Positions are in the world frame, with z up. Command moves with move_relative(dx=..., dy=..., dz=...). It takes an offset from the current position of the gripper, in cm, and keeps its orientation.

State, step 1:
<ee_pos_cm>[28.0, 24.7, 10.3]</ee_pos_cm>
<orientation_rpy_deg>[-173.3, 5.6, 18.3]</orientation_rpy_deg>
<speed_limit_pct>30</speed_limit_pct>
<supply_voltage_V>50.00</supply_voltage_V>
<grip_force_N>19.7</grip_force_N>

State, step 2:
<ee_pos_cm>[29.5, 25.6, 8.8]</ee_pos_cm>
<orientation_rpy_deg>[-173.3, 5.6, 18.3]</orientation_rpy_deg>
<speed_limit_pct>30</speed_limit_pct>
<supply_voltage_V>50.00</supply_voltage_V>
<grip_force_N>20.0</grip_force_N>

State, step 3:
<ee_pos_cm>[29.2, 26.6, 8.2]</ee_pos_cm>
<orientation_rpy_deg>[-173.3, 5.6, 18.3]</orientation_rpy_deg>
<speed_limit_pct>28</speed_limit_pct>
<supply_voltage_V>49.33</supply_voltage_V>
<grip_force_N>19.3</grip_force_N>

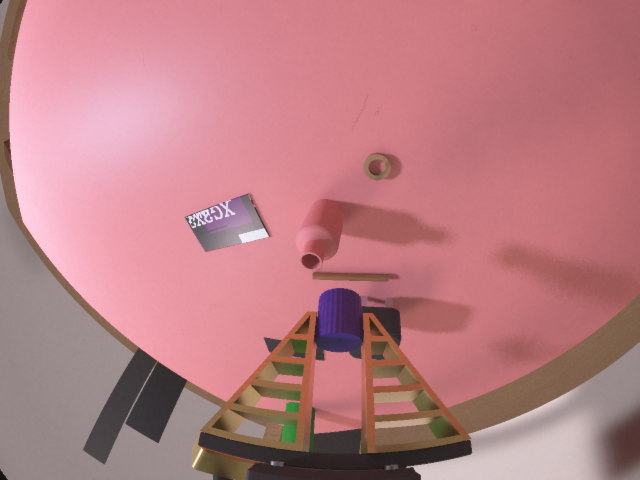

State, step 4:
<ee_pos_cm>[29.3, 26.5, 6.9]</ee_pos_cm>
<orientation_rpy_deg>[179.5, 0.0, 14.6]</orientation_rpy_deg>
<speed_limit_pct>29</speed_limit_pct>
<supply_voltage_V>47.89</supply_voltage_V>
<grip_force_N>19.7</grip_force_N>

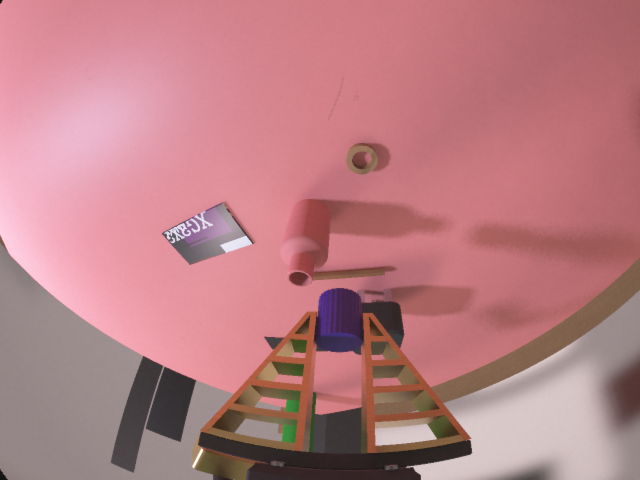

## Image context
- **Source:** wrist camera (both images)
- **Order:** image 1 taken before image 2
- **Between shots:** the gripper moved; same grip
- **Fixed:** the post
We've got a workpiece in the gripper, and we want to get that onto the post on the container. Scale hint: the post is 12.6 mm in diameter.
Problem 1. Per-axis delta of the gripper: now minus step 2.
[-0.2, 0.9, -1.9]

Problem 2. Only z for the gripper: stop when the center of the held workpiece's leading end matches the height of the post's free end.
move_relative(dx=0.0, dy=0.0, dz=-0.8)
